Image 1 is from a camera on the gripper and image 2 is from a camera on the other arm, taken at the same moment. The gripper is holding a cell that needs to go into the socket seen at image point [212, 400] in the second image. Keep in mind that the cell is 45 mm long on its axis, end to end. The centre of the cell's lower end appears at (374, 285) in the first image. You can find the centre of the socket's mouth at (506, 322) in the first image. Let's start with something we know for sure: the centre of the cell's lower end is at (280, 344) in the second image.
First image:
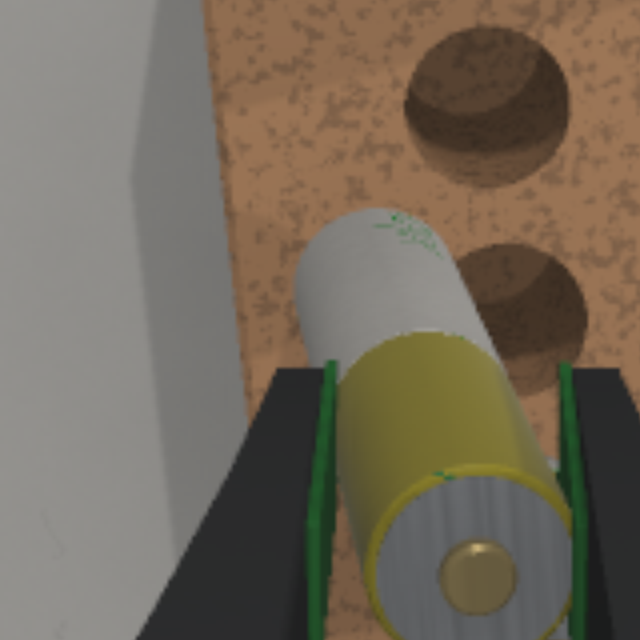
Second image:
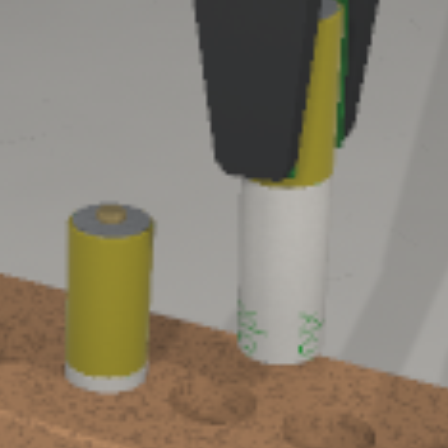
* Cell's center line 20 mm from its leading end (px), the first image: (412, 393)
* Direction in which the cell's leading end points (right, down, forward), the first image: [-0.13, -0.23, 0.96]
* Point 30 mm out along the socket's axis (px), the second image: (231, 178)
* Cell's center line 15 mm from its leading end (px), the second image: (284, 239)
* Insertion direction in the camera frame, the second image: [0.01, 0.87, 0.50]
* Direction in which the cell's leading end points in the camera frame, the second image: [0.08, 0.84, 0.54]
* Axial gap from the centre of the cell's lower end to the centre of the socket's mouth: 5 mm
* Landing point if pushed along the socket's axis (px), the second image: (276, 380)
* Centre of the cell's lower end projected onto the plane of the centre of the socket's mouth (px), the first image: (372, 262)
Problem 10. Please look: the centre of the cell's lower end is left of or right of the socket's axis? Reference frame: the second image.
Right
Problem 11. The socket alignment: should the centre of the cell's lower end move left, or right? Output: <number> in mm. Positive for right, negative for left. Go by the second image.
-8
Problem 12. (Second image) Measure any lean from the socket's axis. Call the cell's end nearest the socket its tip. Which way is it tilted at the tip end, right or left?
right
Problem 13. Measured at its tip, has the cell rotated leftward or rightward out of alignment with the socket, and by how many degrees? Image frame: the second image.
Rightward, 3°
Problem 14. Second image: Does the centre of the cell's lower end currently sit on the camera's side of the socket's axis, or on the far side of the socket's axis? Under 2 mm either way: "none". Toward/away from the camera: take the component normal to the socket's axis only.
Far side
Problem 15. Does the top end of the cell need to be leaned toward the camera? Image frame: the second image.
No
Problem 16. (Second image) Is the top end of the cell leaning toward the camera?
Yes
